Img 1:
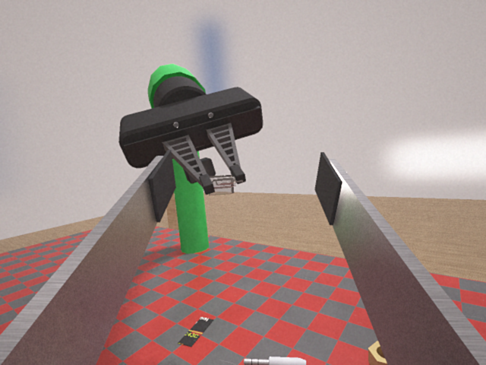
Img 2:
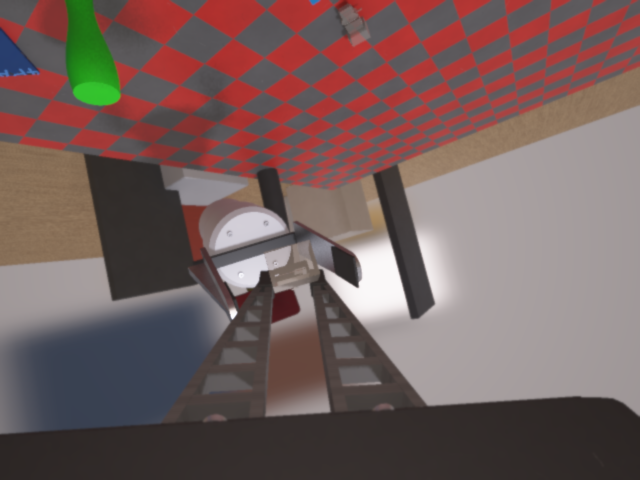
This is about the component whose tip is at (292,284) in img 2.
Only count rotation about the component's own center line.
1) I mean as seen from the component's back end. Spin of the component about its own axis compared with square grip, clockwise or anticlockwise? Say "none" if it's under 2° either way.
anticlockwise
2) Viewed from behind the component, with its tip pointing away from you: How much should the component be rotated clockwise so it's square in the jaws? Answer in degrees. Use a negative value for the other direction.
+14.5
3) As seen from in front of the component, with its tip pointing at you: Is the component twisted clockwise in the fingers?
yes
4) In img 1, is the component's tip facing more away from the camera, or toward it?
toward
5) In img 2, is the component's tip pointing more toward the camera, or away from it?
away
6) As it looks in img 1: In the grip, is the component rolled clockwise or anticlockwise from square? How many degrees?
clockwise, 14.5°
